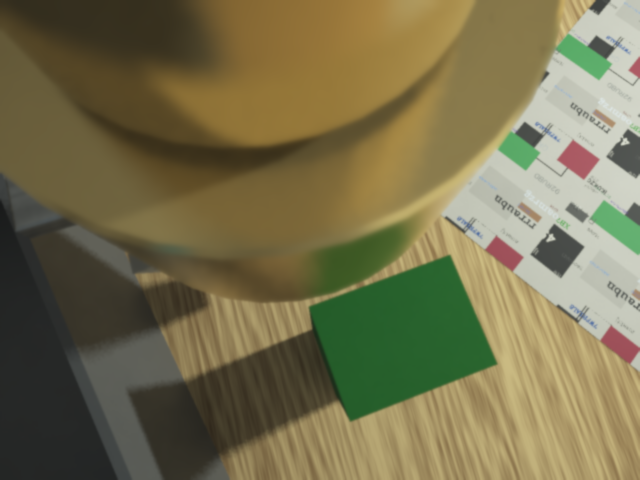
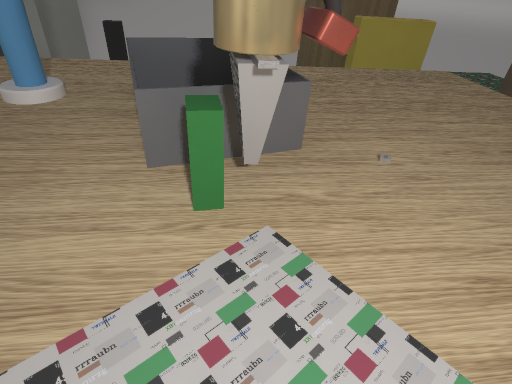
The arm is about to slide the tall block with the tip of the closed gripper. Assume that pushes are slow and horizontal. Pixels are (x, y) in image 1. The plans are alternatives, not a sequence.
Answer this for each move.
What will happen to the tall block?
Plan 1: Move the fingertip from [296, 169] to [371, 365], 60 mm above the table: It starts to tip over.
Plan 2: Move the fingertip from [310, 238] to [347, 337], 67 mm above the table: It starts to tip over.
